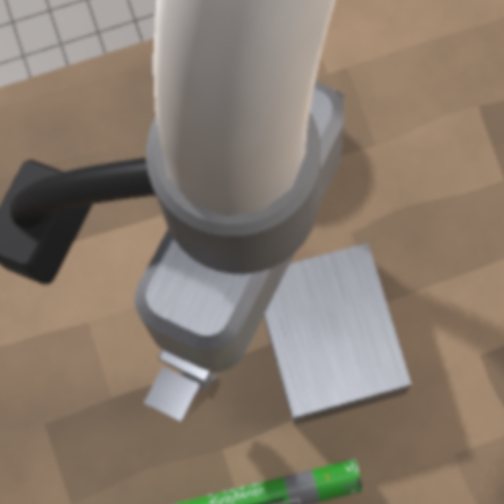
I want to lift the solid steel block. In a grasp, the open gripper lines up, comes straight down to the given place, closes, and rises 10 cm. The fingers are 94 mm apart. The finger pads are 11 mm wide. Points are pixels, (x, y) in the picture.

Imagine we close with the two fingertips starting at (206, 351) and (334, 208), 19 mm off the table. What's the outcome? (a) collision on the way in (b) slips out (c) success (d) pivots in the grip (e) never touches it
b
